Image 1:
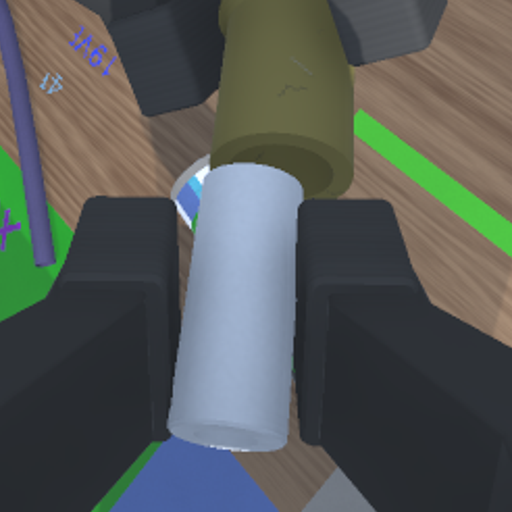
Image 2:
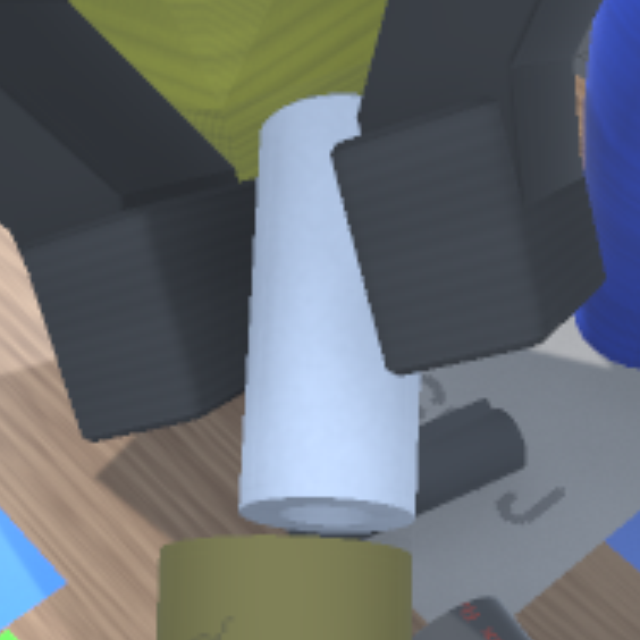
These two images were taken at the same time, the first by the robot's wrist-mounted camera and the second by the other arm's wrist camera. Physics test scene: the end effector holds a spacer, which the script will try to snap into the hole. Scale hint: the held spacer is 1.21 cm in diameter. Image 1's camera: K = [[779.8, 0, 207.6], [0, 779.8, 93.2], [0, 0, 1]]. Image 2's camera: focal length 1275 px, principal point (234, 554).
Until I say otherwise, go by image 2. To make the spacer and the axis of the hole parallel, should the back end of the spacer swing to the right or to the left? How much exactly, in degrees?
Left, 1°

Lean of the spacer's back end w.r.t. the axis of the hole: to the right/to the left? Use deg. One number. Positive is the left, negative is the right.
-1

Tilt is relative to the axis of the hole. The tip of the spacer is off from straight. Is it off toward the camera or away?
toward

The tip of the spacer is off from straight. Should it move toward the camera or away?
away

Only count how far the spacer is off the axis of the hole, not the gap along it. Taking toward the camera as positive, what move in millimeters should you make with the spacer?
-2 mm

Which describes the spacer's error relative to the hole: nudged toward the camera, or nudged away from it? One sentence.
It's nudged toward the camera.

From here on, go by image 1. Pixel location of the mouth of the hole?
(280, 173)

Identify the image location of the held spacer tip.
(252, 188)

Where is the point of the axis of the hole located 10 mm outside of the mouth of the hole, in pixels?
(275, 248)

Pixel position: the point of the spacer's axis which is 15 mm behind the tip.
(239, 310)

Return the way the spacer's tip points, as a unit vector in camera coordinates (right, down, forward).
[0.12, -0.82, 0.56]

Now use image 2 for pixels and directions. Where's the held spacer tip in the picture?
(326, 516)

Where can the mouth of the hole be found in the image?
(285, 554)

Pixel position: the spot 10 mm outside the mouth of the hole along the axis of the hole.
(288, 415)

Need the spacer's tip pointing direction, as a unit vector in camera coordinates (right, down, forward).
[-0.06, 0.98, -0.16]

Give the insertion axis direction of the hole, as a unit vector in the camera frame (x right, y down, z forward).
[-0.03, 0.99, -0.14]

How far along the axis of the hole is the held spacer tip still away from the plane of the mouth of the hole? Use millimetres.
3 mm

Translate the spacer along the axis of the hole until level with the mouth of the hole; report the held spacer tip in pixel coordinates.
(325, 552)

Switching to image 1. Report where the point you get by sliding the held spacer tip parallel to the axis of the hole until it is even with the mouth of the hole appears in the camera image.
(254, 170)

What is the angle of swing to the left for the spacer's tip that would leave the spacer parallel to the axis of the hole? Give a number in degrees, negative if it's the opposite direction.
1

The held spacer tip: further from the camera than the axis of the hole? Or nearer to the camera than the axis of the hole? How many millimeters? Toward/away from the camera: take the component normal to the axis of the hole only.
0 mm
